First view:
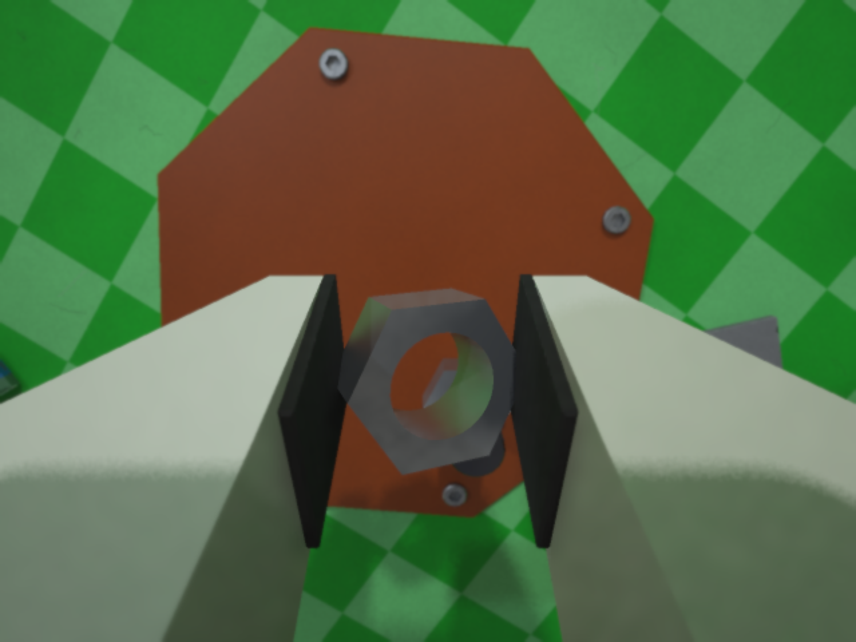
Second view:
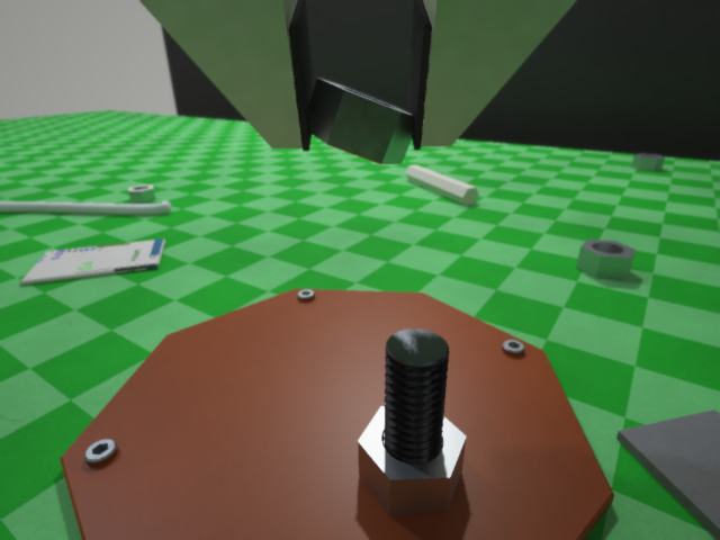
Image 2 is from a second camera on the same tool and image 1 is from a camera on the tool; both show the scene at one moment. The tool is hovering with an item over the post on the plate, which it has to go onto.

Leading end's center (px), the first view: [414, 364]
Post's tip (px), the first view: [476, 451]
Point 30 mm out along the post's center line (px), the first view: [501, 576]
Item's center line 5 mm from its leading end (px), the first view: [430, 376]
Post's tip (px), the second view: [417, 345]
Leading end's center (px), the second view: [352, 147]
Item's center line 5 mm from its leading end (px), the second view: [362, 118]
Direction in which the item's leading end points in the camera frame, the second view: [-0.34, 0.86, 0.37]
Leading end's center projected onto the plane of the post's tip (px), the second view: [355, 277]
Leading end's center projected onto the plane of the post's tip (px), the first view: [418, 315]
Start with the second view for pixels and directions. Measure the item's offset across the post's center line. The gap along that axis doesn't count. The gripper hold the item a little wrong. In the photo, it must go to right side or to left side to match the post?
Right side
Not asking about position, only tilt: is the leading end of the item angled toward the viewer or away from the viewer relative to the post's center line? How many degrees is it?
3° toward
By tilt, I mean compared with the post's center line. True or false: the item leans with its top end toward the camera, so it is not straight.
False
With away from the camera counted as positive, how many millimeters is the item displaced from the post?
22.8 mm
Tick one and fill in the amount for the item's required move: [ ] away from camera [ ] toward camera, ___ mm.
Toward camera, 22.8 mm
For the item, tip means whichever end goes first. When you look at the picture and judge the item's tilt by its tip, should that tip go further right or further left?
The tip should go further right.
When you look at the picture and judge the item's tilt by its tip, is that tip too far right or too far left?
The tip is too far left.
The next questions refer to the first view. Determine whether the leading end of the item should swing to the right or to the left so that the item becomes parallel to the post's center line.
Right
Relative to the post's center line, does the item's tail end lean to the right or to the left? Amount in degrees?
21° right
